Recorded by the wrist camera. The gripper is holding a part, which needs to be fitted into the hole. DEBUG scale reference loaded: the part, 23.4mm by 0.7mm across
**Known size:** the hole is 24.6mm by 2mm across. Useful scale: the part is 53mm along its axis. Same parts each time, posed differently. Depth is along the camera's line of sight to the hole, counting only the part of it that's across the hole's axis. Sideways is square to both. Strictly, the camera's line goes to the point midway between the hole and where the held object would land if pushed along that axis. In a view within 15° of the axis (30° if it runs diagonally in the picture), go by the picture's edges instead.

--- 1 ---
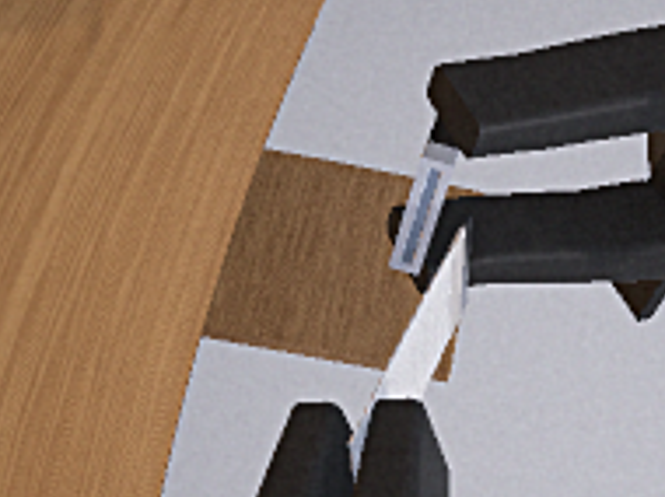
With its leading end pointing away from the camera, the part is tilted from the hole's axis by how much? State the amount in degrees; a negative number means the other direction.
0

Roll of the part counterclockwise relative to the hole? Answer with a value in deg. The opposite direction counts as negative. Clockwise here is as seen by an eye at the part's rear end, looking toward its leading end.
+13

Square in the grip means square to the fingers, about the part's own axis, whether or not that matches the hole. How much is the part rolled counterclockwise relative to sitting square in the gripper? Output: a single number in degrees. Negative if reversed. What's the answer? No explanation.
-14

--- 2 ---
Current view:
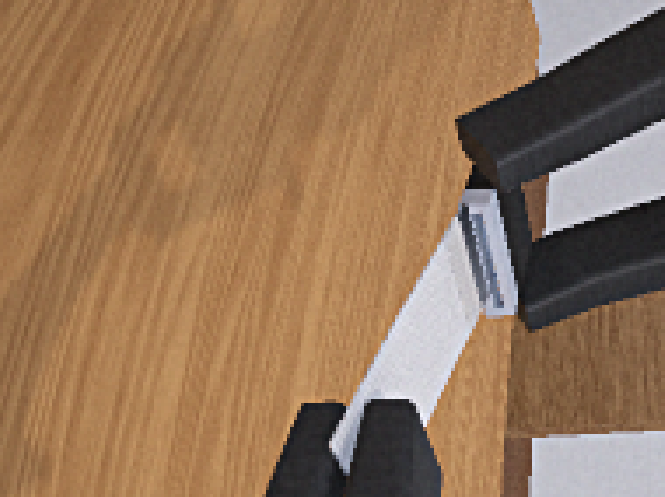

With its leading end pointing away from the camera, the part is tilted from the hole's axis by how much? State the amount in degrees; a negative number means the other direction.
-5

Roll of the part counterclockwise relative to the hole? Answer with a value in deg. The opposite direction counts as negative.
-1

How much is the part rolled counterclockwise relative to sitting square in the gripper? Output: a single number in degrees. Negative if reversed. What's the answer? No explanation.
0

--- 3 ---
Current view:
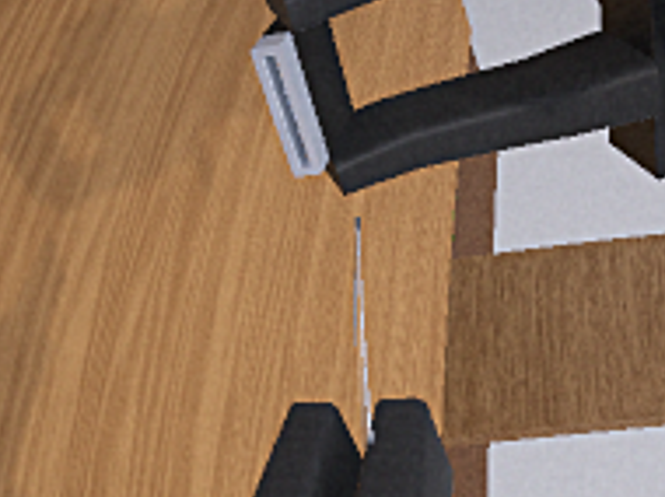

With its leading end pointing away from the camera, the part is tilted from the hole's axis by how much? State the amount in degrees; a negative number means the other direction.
+10

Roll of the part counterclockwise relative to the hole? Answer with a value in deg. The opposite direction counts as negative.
-17

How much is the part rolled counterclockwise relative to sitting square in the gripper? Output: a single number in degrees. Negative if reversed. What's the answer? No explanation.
-17

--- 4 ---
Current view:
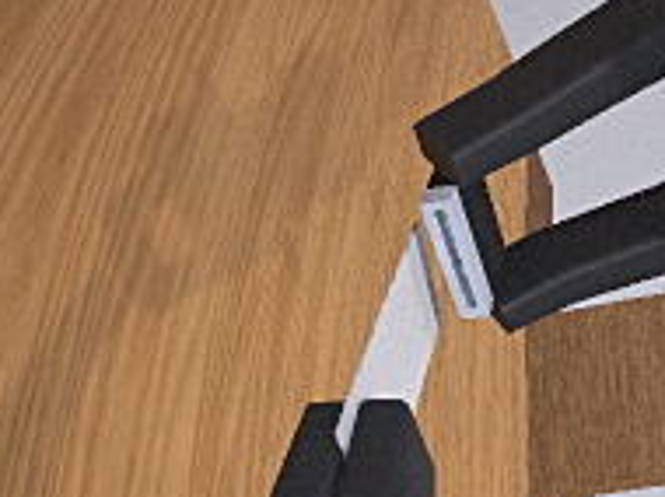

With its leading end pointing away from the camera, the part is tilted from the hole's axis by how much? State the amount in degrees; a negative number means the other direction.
+2

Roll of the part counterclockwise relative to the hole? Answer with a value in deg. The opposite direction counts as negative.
-5

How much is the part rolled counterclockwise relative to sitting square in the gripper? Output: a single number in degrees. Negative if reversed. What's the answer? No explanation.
0

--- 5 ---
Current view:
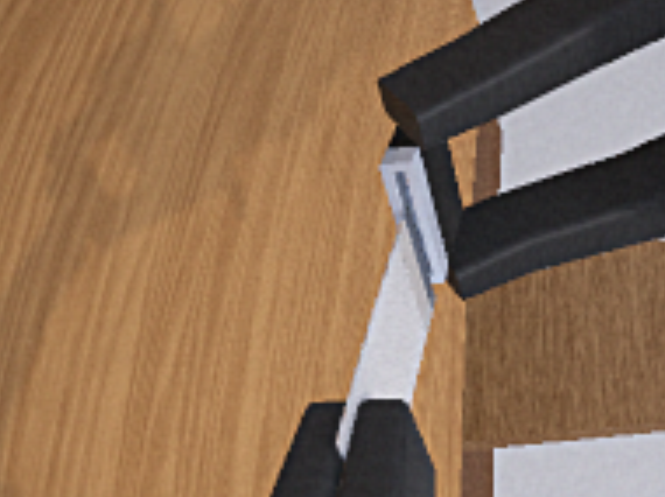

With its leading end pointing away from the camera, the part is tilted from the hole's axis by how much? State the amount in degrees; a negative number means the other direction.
0

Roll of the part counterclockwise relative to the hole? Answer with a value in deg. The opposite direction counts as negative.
0

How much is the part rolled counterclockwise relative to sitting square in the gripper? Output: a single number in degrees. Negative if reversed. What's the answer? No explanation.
0

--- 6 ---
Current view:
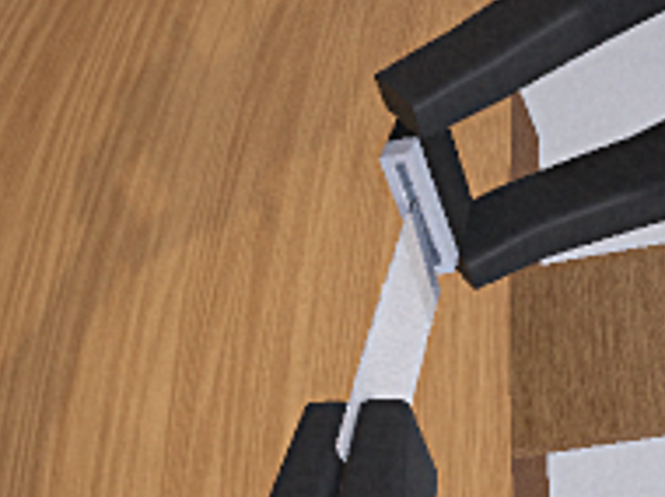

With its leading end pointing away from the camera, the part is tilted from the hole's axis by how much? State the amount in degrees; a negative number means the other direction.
-3

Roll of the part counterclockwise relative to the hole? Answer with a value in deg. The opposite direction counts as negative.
-6

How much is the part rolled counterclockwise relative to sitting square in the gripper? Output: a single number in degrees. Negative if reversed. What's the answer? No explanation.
-1

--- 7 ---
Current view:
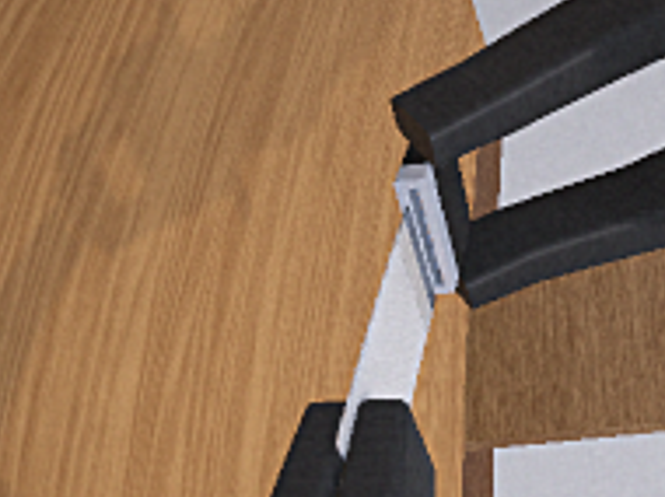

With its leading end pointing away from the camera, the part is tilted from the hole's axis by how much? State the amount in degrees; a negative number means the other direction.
0

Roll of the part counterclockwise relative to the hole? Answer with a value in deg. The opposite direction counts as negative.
0

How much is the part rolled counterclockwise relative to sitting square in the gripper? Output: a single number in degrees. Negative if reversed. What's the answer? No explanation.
0

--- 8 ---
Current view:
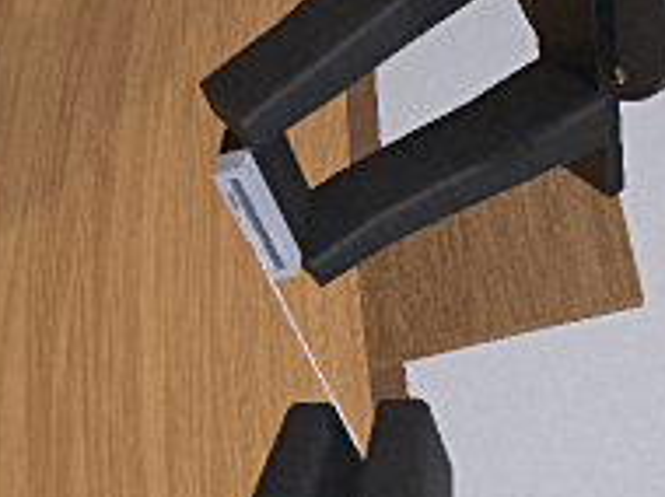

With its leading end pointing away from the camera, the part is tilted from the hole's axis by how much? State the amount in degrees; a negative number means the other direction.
-8

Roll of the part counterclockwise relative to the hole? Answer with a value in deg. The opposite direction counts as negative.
-8

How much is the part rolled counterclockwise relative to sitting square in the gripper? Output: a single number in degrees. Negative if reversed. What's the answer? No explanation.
-17
